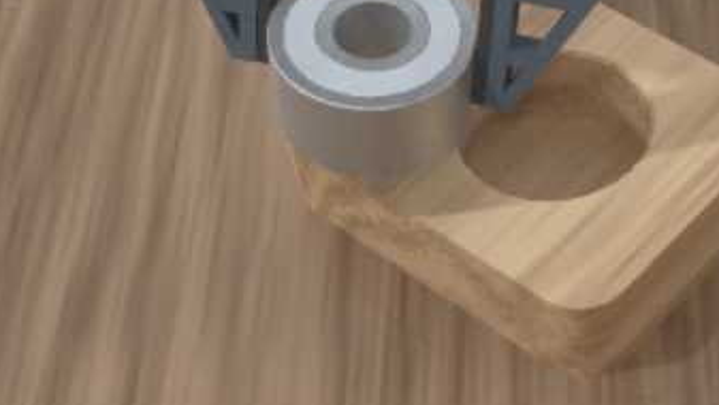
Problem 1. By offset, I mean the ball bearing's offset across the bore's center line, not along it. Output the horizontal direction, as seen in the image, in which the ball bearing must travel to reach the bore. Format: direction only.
right

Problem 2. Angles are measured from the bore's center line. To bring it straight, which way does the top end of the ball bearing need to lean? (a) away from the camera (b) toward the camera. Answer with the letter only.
a

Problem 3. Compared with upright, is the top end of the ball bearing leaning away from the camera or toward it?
toward

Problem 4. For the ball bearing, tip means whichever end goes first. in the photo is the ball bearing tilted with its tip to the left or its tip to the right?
left

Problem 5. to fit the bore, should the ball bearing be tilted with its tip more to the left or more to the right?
right

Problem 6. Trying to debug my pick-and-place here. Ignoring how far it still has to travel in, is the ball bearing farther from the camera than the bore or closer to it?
Closer
